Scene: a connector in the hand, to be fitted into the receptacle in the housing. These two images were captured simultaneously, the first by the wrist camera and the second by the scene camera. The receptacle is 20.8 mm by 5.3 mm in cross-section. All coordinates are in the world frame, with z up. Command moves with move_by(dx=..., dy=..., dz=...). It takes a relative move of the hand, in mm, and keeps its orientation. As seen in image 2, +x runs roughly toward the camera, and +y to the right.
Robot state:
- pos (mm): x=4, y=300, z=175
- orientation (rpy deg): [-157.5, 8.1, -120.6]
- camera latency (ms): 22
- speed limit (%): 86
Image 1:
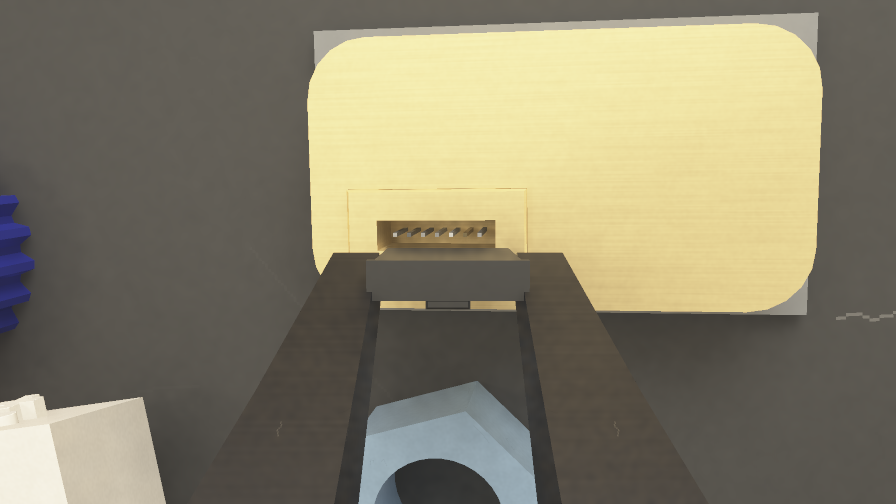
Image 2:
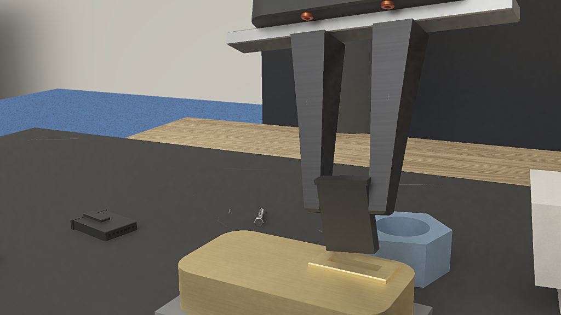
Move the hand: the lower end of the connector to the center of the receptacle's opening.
move_by(dx=5, dy=0, dz=-3)
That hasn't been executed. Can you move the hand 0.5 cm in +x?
move_by(dx=5, dy=0, dz=0)
